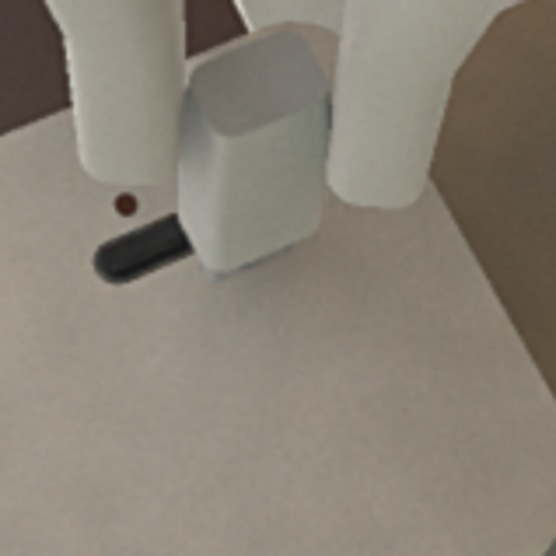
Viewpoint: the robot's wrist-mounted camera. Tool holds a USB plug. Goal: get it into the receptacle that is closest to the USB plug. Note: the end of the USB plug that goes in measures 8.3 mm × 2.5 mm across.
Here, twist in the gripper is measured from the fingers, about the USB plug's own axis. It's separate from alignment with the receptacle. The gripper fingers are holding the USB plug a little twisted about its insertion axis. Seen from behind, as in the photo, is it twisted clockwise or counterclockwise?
Counterclockwise
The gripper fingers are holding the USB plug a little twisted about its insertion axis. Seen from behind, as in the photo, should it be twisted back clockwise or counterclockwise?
Clockwise
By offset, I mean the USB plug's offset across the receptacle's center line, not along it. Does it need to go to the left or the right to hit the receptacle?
left
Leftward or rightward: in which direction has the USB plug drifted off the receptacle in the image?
Rightward
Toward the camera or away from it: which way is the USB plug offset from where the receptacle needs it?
Toward
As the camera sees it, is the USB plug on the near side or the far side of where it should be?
the near side
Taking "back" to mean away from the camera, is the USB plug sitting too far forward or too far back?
too far forward
